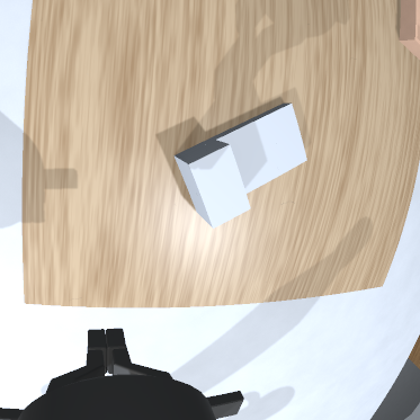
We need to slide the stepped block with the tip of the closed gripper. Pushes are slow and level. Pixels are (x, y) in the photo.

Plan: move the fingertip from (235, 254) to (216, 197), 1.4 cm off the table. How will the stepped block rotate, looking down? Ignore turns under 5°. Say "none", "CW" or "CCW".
CW
